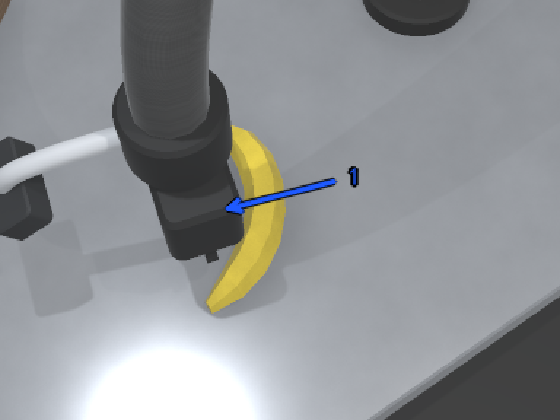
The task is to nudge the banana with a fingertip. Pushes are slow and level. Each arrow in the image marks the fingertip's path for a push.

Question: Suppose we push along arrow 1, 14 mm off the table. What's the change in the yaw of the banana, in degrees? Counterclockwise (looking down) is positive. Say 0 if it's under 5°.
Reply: 24
